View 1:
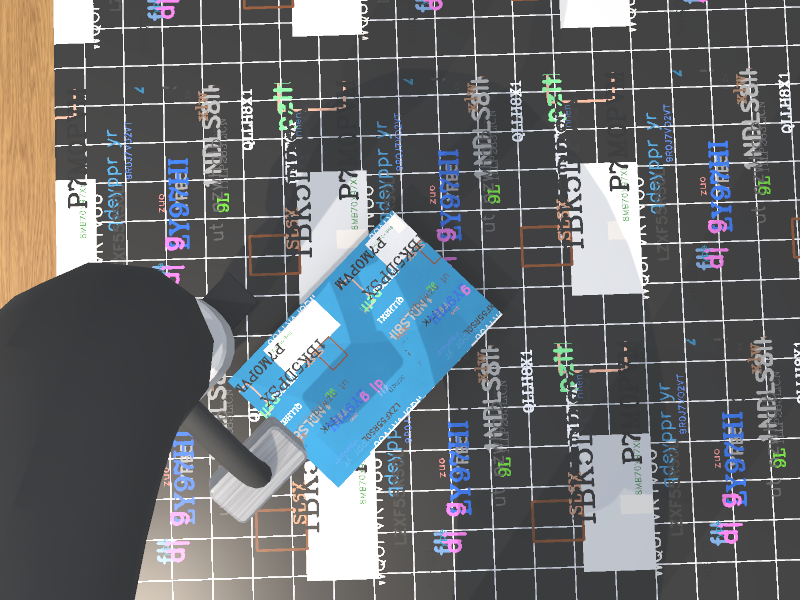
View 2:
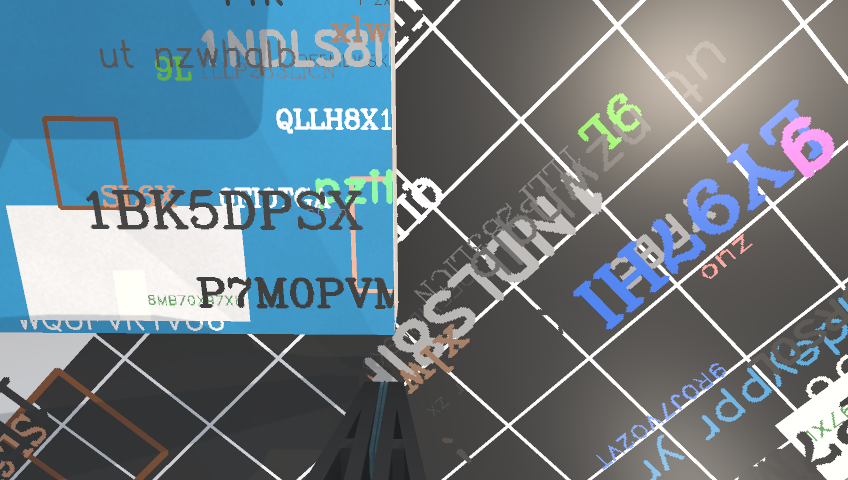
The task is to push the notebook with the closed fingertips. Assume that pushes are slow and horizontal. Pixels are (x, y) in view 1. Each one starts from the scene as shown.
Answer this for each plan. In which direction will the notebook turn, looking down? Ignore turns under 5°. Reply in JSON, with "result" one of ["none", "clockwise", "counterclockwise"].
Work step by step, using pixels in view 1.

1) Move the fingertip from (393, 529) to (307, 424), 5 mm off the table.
Center of mass: (365, 348)
Looking along the push, its line passes 59 mm left of the center of mass.
Pushing on the left turns it clockwise.
Answer: {"result": "clockwise"}

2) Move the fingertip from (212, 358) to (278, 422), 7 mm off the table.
Center of mass: (365, 348)
Looking along the push, its line passes 72 mm right of the center of mass.
Pushing on the right turns it counterclockwise.
Answer: {"result": "counterclockwise"}
